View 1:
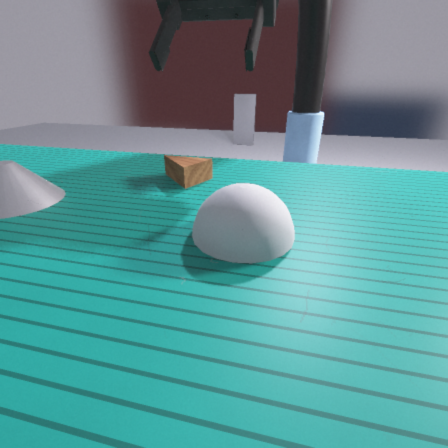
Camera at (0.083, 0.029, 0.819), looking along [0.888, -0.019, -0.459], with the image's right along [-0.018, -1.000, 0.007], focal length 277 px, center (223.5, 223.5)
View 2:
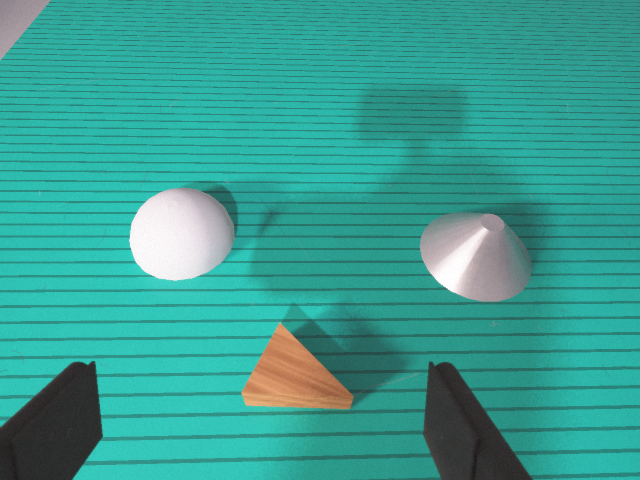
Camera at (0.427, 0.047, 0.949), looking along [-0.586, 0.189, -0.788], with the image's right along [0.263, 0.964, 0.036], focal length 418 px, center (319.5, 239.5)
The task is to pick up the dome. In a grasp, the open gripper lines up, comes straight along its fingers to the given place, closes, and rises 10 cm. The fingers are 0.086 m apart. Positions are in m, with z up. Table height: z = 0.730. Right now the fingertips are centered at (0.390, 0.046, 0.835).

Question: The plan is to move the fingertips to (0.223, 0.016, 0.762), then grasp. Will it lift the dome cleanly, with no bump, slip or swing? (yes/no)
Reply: no

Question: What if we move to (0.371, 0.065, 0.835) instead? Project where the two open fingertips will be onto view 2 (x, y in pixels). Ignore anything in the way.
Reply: (171, 318) and (457, 320)

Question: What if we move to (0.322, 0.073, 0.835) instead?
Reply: (187, 197) and (418, 201)
